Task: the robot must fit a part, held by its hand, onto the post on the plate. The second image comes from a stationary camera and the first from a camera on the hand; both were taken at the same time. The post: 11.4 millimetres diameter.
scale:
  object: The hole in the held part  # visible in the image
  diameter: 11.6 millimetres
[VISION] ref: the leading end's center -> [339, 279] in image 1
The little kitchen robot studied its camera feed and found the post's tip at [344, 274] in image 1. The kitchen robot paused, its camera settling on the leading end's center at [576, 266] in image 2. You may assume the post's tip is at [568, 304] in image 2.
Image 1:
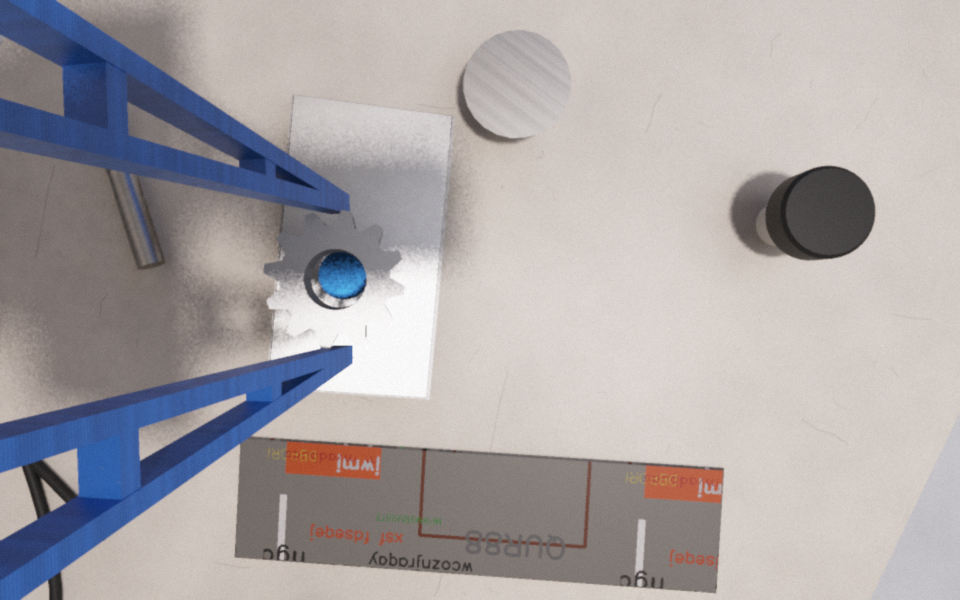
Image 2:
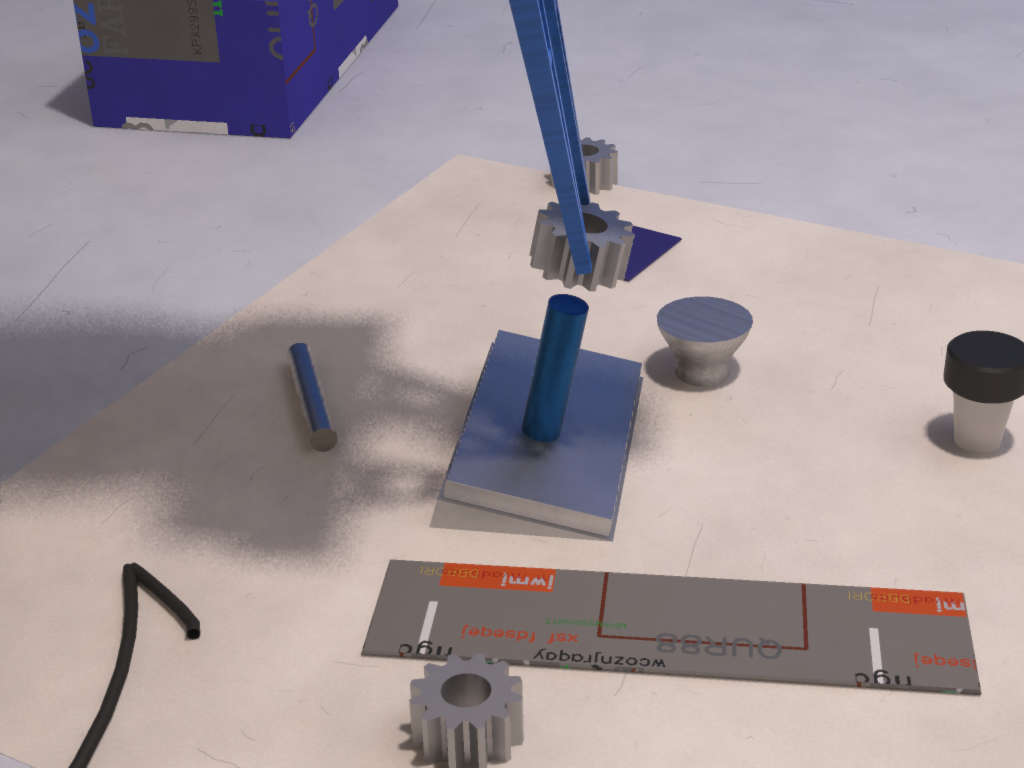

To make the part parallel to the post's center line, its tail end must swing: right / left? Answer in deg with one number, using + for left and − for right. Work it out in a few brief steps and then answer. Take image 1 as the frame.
Leading end at [339, 279]
10 mm back along its center line: [336, 279]
If it were straight, that would be at [336, 279]
The difference has a component of 0.0 px left
At about 5.28 px/mm, that's 0.0 / 5.28 = 0.0 mm
Its tail end leans asin(0.0 / 10) = 0° that way
Final answer: 0
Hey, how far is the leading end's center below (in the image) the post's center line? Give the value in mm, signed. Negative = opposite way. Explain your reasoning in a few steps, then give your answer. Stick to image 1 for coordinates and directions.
Leading end at [339, 279], post at [344, 274]
Gap along the axis ≈ 12.6 mm
Pushed straight on, it lands at [343, 279]
Its miss has a component of 4.6 px down in the image
Scale that way ≈ 4.38 px/mm
Offset = 4.6 / 4.38 = 1.1 mm
Final answer: 1.1
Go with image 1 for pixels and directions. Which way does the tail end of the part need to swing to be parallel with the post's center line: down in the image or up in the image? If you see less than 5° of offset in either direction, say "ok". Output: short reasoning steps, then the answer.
Leading end at [339, 279]
10 mm back along its center line: [336, 279]
If it were straight, that would be at [336, 279]
The difference has a component of 0.0 px up in the image
At about 5.16 px/mm, that's 0.0 / 5.16 = 0.0 mm
Its tail end leans asin(0.0 / 10) = 0° that way
Final answer: ok
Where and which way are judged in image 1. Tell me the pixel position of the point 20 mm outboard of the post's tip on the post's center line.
[338, 274]
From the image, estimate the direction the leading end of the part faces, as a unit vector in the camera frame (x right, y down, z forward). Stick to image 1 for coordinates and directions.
[-0.15, -0.03, 0.99]
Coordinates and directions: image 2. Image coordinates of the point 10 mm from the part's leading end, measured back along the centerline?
[583, 233]
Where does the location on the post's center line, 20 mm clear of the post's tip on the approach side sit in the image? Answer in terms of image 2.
[582, 240]
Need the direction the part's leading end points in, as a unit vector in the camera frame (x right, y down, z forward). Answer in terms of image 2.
[-0.17, 0.83, 0.53]
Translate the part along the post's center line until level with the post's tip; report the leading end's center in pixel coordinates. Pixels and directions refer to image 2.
[568, 306]
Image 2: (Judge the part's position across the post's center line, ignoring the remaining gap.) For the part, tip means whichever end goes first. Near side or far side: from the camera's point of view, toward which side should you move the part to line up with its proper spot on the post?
Far side
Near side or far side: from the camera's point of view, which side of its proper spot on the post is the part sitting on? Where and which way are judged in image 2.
Near side
